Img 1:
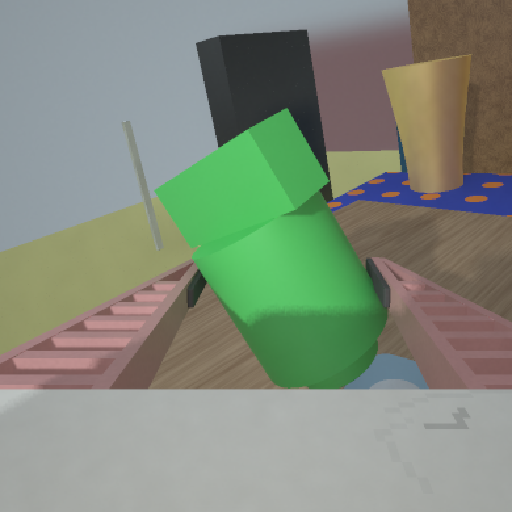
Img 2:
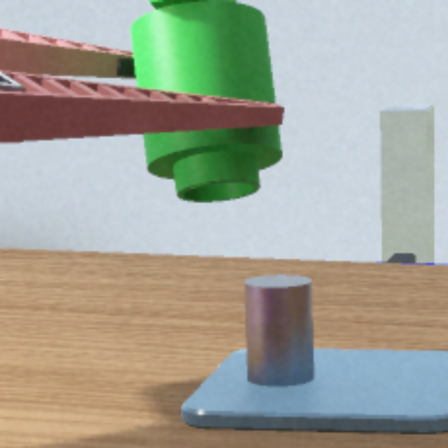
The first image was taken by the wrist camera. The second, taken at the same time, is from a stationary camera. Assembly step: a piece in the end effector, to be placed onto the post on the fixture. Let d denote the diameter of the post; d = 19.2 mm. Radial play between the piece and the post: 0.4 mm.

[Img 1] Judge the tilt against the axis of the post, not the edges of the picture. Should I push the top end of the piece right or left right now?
Right
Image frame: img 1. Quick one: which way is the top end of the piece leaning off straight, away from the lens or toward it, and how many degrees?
Away from the lens, 4°
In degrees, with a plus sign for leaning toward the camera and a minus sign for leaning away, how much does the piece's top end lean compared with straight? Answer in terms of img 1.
-4°
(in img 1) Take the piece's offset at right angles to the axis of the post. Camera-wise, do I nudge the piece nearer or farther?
farther
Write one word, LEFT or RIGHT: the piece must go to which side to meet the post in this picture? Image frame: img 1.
RIGHT
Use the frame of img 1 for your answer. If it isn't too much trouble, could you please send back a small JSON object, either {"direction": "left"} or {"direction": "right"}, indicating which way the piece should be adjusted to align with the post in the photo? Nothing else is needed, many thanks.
{"direction": "right"}
